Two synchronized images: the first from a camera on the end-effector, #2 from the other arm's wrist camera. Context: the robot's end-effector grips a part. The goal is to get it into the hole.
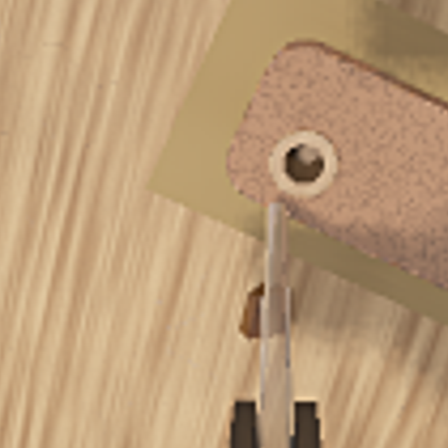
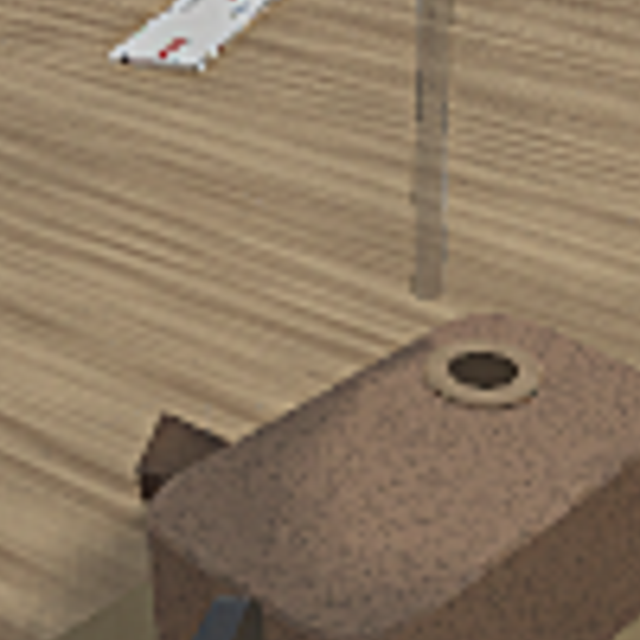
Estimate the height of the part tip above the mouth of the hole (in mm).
7 mm
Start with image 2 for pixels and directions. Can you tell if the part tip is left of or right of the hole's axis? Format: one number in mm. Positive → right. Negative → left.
-8
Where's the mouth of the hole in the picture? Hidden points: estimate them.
(483, 369)
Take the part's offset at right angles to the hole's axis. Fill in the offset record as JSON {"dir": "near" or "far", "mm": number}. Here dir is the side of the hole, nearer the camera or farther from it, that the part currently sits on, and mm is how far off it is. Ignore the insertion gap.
{"dir": "far", "mm": 8}
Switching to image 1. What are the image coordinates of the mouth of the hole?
(303, 164)
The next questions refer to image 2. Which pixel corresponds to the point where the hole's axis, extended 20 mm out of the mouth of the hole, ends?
(493, 242)
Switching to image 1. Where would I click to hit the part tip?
(277, 211)
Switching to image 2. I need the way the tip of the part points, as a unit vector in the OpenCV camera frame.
[-0.06, 0.82, 0.57]
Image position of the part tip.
(428, 291)
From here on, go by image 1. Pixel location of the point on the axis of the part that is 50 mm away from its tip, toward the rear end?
(276, 279)
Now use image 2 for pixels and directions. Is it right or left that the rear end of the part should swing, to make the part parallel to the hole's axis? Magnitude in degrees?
Right, 2°
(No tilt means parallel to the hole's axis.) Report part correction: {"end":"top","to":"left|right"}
{"end":"top","to":"right"}
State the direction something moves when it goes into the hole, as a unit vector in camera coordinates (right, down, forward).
[-0.09, 0.84, 0.53]
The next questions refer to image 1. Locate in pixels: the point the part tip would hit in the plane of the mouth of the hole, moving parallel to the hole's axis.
(278, 204)
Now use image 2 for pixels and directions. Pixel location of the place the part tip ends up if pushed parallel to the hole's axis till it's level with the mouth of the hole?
(425, 336)
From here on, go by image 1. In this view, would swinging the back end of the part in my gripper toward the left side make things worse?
No
